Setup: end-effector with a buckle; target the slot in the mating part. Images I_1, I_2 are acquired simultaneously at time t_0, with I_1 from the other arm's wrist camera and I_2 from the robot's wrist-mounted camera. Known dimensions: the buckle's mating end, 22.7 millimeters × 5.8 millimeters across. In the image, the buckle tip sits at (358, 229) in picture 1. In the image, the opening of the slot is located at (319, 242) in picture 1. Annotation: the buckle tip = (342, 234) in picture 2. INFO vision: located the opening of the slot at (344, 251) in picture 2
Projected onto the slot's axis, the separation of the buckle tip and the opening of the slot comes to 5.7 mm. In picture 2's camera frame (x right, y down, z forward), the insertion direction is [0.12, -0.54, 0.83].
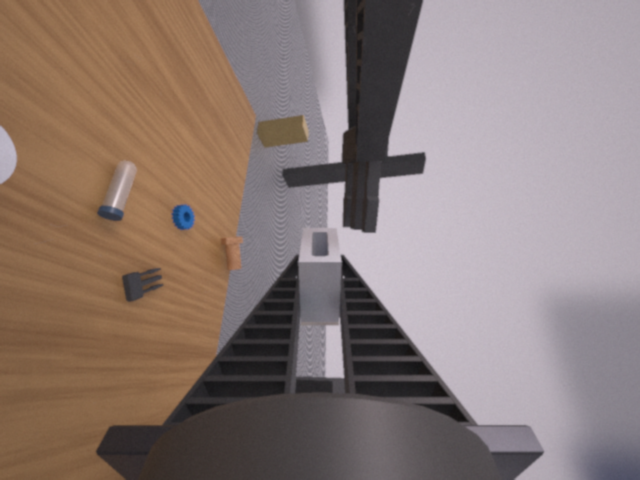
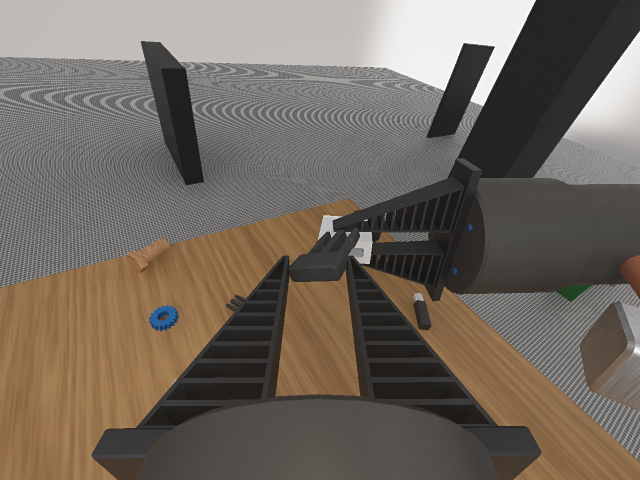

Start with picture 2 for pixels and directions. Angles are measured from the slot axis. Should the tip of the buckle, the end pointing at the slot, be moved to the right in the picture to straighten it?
No

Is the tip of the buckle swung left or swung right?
It's swung right.

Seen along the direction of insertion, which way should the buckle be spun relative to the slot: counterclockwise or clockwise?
It should be spun clockwise.

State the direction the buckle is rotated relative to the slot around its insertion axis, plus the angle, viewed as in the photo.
counterclockwise, 20°

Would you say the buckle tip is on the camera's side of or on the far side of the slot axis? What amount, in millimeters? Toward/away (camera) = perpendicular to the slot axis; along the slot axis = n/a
Camera's side, 16 mm

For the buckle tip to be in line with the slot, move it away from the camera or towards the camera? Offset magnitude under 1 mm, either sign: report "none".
Away

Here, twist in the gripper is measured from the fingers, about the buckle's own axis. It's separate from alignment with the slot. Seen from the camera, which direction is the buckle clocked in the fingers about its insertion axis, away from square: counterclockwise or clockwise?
counterclockwise
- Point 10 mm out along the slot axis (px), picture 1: (319, 221)
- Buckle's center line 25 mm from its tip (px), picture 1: (361, 170)
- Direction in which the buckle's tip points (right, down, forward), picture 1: [-0.04, 0.99, 0.15]
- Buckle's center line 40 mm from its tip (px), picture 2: (314, 271)
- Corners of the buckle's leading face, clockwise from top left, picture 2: (326, 231), (357, 227), (360, 236), (328, 240)
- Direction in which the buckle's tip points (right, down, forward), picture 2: [0.40, -0.46, 0.79]
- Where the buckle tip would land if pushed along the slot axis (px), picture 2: (343, 229)
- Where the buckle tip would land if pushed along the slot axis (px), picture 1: (357, 241)

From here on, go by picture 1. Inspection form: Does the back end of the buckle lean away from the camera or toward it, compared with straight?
The back end leans 17° away from the camera.

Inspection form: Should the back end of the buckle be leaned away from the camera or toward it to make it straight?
The back end should be leaned 17° toward the camera.
